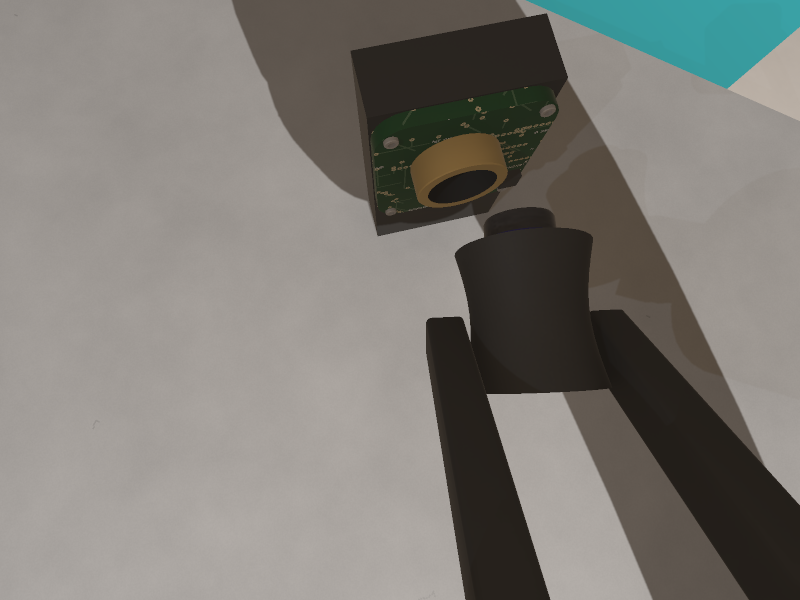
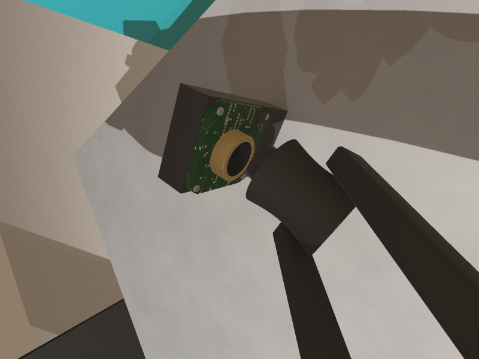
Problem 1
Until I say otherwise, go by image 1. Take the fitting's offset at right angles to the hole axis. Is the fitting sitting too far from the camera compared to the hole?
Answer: No
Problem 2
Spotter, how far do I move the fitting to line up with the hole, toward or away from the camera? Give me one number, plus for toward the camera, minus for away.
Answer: -11 mm
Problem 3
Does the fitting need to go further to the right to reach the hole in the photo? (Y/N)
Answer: N
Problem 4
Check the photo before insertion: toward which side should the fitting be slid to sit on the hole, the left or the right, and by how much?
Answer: The left, 15 mm
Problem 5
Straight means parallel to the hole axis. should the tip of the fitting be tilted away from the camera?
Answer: no
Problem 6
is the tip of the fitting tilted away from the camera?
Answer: yes
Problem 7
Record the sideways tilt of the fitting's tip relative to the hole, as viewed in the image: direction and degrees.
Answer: Right, 10°
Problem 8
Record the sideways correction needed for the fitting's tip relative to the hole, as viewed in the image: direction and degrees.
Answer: Left, 10°
